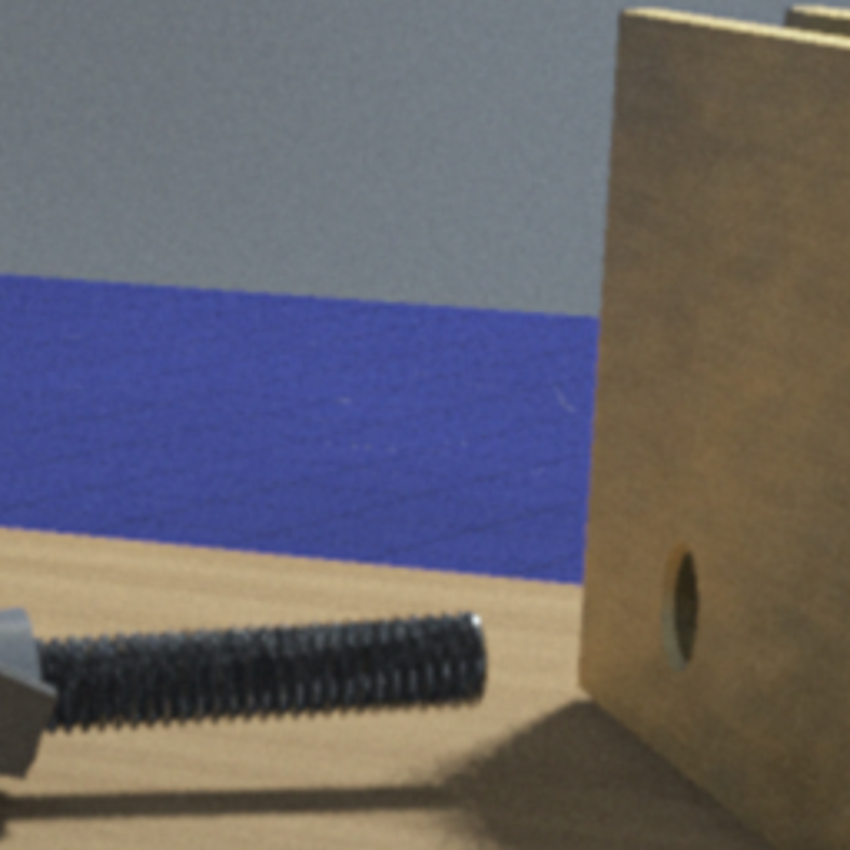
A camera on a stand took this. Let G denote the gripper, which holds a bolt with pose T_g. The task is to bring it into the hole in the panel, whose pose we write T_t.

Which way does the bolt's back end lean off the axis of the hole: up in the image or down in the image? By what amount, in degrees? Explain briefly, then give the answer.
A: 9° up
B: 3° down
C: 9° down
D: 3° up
Tip at (473, 659)
30 mm back along its center line: (171, 678)
If it were straight, that would be at (166, 662)
The difference has a component of 15.6 px down in the image
At about 10.29 px/mm, that's 15.6 / 10.29 = 1.5 mm
Its back end leans asin(1.5 / 30) = 3° that way, so its tip points up in the image
Final answer: B
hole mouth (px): (679, 606)
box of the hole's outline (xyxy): [663, 550, 695, 662]
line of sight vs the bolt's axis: 73°
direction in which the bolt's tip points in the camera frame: [1.00, -0.07, 0.07]
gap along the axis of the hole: 20.4 mm
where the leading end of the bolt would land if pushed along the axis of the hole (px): (682, 657)
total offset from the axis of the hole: 5.2 mm
